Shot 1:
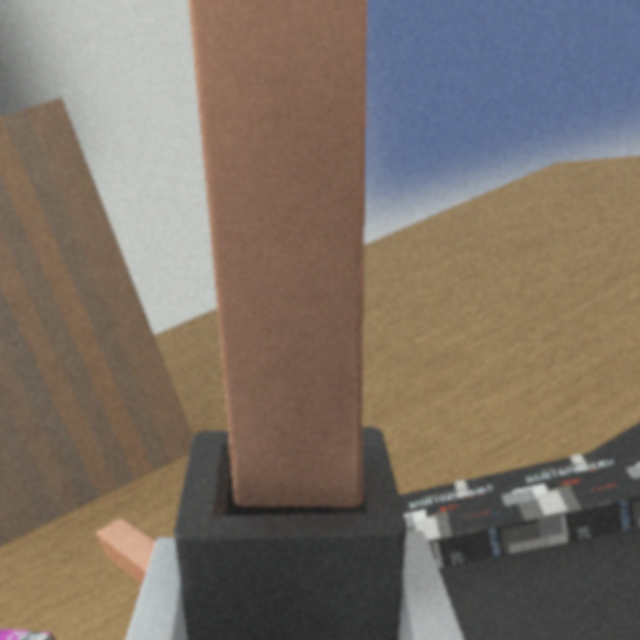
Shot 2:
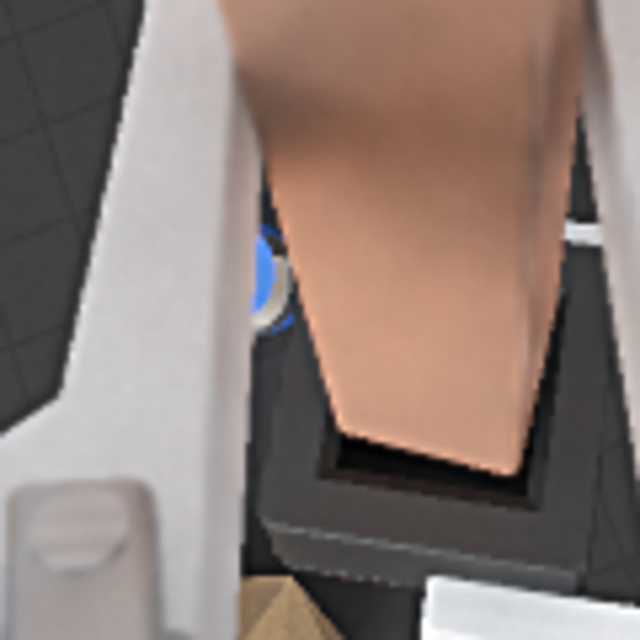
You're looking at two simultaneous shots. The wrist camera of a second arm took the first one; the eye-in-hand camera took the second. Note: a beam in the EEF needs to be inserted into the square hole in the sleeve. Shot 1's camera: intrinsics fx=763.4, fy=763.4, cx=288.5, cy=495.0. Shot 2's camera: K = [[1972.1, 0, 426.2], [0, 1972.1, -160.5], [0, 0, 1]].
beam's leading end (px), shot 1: [301, 473]
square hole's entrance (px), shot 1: [288, 475]
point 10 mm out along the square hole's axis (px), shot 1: [287, 421]
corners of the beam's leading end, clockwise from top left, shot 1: [249, 444], [362, 444], [361, 506], [233, 505]
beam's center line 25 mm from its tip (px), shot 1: [296, 328]
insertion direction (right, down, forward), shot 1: [0.02, 0.85, 0.53]
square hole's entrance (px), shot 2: [444, 381]
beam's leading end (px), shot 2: [448, 361]
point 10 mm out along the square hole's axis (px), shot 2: [442, 356]
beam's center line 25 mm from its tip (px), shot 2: [443, 295]
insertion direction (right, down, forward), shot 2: [0.03, 0.50, 0.86]
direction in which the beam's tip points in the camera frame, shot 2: [0.03, 0.49, 0.87]
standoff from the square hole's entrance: 0 mm
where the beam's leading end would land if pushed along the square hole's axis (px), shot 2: [448, 362]
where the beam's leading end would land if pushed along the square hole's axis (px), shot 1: [301, 475]
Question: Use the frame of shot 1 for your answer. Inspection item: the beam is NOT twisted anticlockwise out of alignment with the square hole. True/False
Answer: True
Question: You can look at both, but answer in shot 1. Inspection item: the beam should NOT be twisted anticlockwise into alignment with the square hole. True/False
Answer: False
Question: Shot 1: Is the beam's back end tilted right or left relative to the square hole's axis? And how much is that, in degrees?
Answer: 1 deg left
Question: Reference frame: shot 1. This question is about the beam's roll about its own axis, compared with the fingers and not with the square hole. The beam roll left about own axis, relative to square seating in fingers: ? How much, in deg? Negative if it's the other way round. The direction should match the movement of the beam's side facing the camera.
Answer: 17
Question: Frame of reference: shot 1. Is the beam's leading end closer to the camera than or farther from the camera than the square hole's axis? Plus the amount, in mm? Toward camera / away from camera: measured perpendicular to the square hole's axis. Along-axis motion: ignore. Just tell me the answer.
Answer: 0 mm
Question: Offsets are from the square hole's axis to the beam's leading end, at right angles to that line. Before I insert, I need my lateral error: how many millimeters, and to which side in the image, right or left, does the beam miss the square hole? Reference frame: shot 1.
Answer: 2 mm, right
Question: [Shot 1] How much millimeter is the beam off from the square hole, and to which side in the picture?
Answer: 2 mm to the right
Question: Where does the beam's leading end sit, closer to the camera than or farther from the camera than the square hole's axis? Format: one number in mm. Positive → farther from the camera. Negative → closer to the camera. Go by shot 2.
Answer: 2
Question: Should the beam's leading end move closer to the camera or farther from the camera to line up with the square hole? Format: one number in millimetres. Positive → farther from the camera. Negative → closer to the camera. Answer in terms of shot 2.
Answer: -2
